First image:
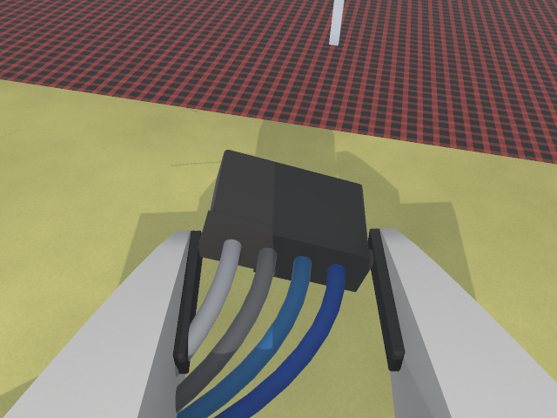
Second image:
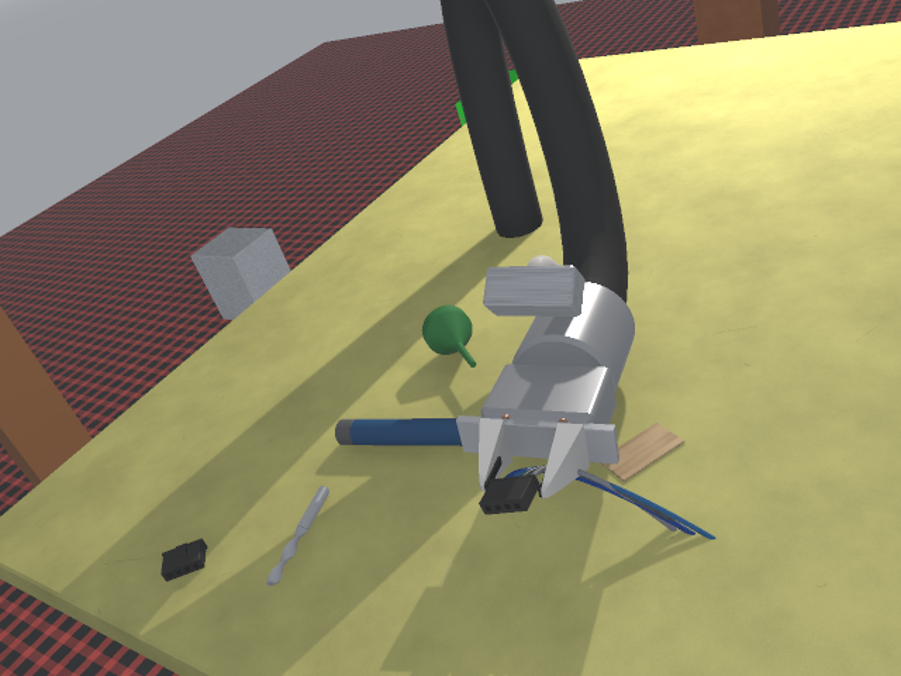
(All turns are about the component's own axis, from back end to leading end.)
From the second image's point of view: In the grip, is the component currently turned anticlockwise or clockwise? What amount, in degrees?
16.6° anticlockwise
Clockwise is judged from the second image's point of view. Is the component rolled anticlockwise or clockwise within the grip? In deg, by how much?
16.6° anticlockwise
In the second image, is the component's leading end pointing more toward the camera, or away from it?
toward
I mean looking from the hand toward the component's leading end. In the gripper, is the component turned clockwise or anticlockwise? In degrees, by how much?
16.6° clockwise
